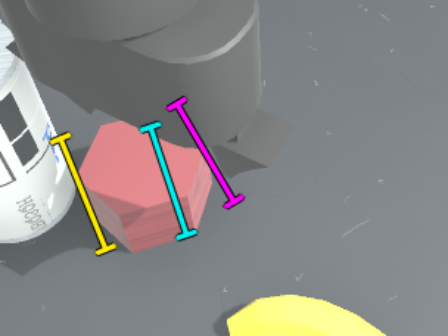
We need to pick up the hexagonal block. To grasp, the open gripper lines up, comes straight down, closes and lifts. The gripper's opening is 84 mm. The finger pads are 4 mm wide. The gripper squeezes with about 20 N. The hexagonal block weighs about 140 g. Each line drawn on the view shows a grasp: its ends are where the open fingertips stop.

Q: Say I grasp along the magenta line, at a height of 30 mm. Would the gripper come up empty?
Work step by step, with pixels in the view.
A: Open fingertips: [176, 104] and [233, 201]
Way in: clear.
The fingers overlap it by 13 mm from their tips.
They only catch its edge, so the first finger pushes it aside.
Answer: Yes.
